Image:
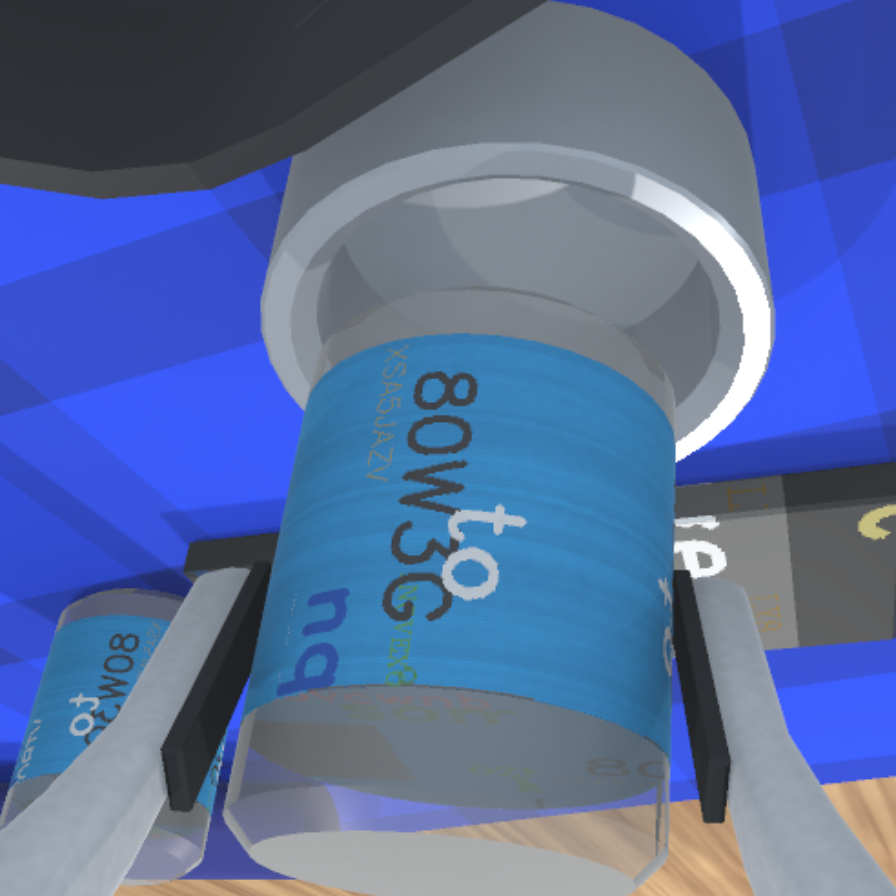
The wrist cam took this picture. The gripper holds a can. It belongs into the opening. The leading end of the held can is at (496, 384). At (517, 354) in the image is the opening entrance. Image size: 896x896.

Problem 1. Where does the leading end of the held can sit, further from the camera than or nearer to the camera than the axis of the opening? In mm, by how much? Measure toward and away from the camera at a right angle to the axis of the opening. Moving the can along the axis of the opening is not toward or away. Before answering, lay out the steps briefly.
Leading end at (496, 384), opening at (517, 354)
Gap along the axis ≈ 8.1 mm
Pushed straight in, it lands at (500, 312)
Its miss has a component of 41.4 px nearer to the camera
Scale that way ≈ 7.82 px/mm
Offset = 41.4 / 7.82 = 5.3 mm
=> 5.3 mm nearer
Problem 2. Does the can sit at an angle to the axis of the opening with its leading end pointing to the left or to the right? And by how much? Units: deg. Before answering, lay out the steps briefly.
Leading end at (496, 384)
30 mm back along its center line: (457, 747)
If it were straight, that would be at (477, 732)
The difference has a component of 20.9 px to the left
At about 14.86 px/mm, that's 20.9 / 14.86 = 1.4 mm
Its back end leans asin(1.4 / 30) = 3° that way, so its leading end points to the right
=> 3° right
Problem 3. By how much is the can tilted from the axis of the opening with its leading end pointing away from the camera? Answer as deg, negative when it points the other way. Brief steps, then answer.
Leading end at (496, 384)
30 mm back along its center line: (457, 747)
If it were straight, that would be at (477, 732)
The difference has a component of 18.7 px further from the camera
At about 5.75 px/mm, that's 18.7 / 5.75 = 3.3 mm
Its back end leans asin(3.3 / 30) = 6° that way, so its leading end points nearer to the camera
=> -6
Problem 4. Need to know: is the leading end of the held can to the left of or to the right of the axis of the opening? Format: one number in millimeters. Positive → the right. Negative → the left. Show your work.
Leading end at (496, 384), opening at (517, 354)
Gap along the axis ≈ 8.1 mm
Pushed straight in, it lands at (500, 312)
Its miss has a component of 19.0 px to the left
Scale that way ≈ 11.43 px/mm
Offset = 19.0 / 11.43 = 1.7 mm
=> -1.7
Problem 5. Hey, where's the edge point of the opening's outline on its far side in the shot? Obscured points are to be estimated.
(510, 472)
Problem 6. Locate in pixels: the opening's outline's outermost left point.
(315, 344)
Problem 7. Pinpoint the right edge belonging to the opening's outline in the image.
(717, 364)
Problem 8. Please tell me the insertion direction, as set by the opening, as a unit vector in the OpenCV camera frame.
[0.02, -0.82, 0.57]
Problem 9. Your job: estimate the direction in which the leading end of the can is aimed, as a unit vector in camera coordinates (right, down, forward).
[0.07, -0.87, 0.48]
